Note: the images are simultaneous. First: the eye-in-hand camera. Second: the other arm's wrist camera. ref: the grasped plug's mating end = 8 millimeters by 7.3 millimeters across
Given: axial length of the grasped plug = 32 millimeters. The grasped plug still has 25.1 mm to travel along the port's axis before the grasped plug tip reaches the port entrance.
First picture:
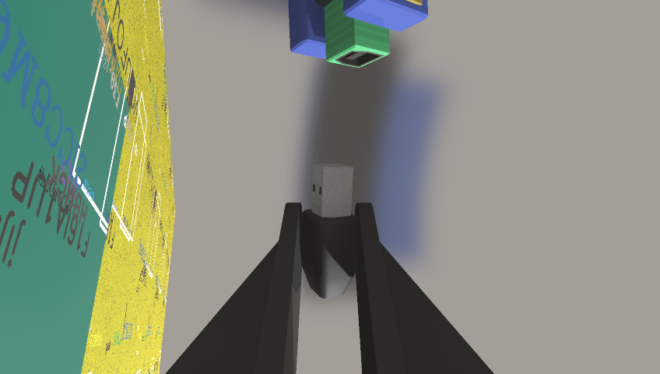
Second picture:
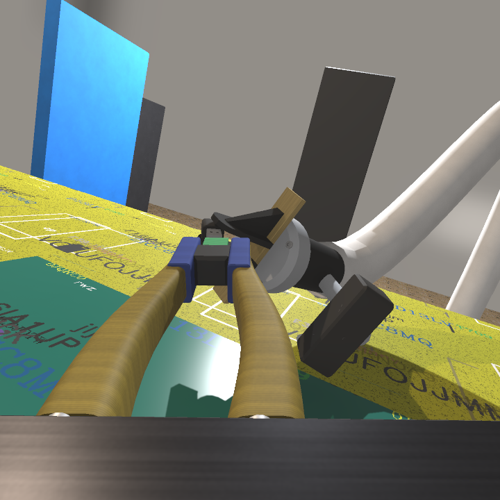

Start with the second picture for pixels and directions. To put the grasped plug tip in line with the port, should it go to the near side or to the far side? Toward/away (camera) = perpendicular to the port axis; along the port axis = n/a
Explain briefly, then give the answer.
The second picture: leading end at (214, 241), port at (217, 247)
The first picture: leading end at (331, 165), port at (357, 58)
Let g be the gap along the axis, d the offset away from the second picture's camera, and s the offset to the right in the second picture
s ≈ -2.1 mm
In the second picture it looks 2.9 mm out along the axis: 0.36 g - 0.93 d - 0.02 s = 2.9
In the first picture it looks 23.4 mm out along the axis: 0.95 g - 0.14 d - 0.29 s = 23.4
Solving: g = 25.0 mm, d = 6.6 mm
=> near side
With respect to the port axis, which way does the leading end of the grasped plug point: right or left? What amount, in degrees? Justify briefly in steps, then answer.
Leading end at (214, 241)
30 mm back along its center line: (211, 225)
If it were straight, that would be at (218, 225)
The difference has a component of 7.1 px left
At about 1.59 px/mm, that's 7.1 / 1.59 = 4.5 mm
Its back end leans asin(4.5 / 30) = 9° that way, so its leading end points right
=> right, 9°
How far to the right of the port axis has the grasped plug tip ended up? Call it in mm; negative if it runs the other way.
-2.1
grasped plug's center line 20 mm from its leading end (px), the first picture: (328, 244)
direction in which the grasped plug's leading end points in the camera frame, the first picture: [0.04, -0.98, -0.17]
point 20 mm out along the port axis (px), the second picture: (220, 234)
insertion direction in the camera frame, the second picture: [0.00, 0.36, -0.93]
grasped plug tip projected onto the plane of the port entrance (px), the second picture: (209, 259)
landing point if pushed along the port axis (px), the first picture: (327, 59)
